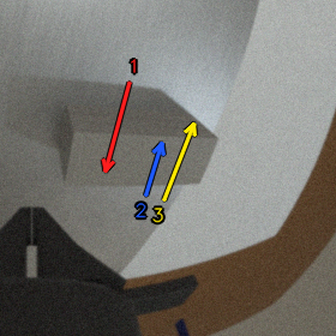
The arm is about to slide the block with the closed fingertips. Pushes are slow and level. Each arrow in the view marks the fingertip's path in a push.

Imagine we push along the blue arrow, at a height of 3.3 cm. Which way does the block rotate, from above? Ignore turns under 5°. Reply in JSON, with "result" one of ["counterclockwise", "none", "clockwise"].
{"result": "counterclockwise"}
